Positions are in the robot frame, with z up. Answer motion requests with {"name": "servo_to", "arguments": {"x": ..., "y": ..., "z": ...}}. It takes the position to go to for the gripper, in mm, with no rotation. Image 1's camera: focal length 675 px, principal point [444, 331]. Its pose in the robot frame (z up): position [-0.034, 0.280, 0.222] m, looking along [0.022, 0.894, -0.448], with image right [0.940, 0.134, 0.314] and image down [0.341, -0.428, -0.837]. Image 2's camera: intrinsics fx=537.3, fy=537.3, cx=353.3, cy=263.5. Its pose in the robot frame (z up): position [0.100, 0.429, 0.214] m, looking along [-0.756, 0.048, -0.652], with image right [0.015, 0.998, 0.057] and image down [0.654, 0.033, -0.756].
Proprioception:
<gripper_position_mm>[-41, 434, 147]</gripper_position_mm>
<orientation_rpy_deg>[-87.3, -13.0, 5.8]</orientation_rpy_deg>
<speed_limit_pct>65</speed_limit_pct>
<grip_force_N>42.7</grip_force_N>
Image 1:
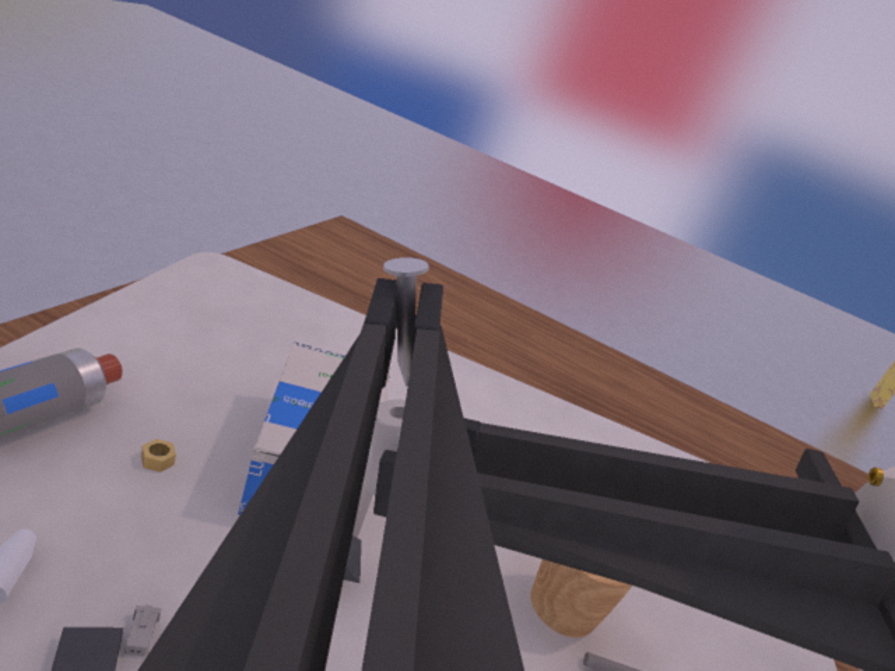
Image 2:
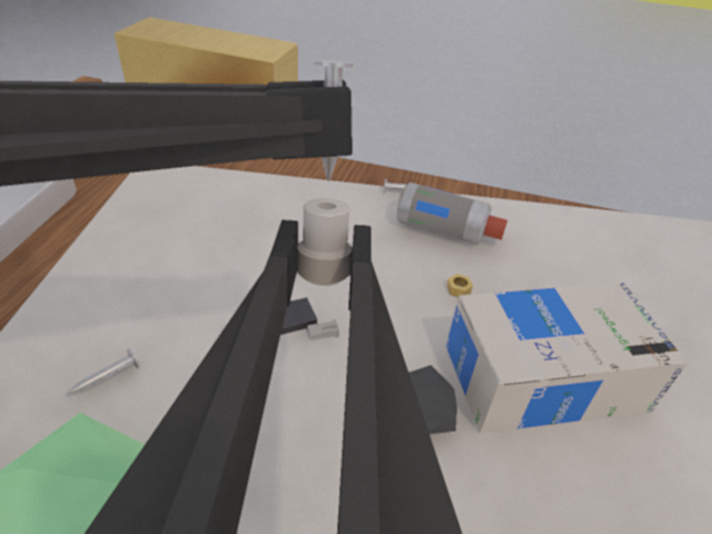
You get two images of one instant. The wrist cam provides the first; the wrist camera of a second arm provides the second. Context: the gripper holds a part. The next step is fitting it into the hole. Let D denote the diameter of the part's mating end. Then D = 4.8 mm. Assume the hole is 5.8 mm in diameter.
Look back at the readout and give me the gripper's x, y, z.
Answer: [-41, 434, 147]
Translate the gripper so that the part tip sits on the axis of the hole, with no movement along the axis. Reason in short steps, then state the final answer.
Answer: Now at [-41, 434, 147]
Move by [-1, 0, 0]
x: -41 - 1 = -42
y: 434 + 0 = 434
z: 147 + 0 = 147
Answer: {"name": "servo_to", "arguments": {"x": -42, "y": 434, "z": 147}}
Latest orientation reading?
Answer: [-87.3, -13.0, 5.8]
